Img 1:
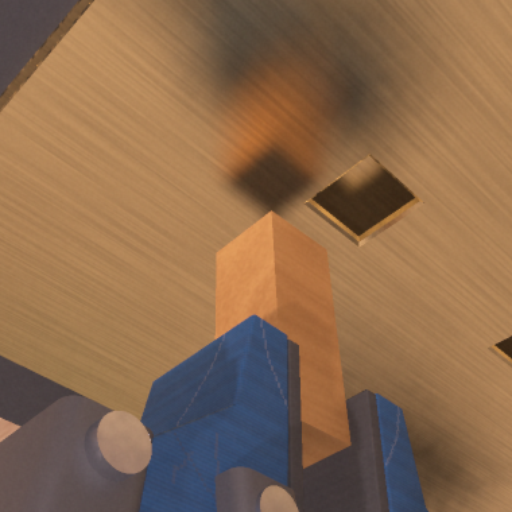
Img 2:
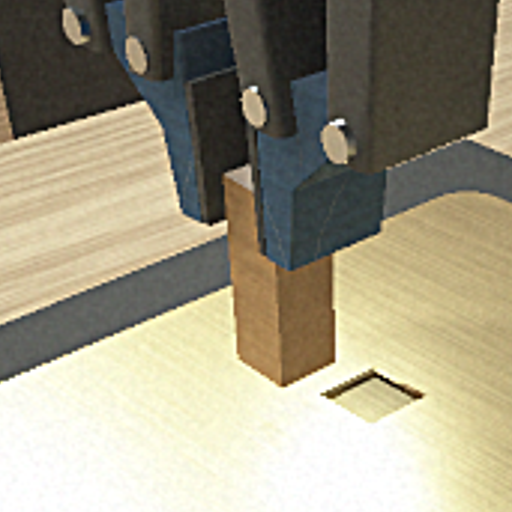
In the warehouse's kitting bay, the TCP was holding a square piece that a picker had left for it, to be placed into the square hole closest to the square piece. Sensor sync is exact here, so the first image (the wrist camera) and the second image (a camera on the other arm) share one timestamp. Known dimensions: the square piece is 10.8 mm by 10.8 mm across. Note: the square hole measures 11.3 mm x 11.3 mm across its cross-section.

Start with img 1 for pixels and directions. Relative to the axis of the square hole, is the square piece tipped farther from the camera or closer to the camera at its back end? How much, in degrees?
Farther, 2°
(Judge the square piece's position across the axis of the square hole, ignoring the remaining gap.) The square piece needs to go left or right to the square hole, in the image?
Right
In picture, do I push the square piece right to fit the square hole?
Yes
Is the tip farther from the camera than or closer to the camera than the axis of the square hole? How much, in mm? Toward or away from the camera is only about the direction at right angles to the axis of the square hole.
Farther, 1.1 mm
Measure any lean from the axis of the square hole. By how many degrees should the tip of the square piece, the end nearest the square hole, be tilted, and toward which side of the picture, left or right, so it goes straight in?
2° to the right
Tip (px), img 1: (271, 251)
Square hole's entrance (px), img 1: (364, 203)
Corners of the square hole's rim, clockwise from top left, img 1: (308, 203), (369, 157), (420, 203), (359, 244)
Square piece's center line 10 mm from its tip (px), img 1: (274, 307)
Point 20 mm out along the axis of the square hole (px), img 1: (378, 308)
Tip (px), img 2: (286, 361)
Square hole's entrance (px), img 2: (373, 394)
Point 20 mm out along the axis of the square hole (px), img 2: (369, 281)
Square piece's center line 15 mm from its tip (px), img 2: (282, 274)
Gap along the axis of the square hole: 7.5 mm
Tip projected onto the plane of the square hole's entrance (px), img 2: (290, 401)
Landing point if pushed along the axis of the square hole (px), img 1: (271, 215)
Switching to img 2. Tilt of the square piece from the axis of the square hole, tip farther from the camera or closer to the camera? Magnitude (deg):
Farther, 2°
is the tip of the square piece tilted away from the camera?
yes
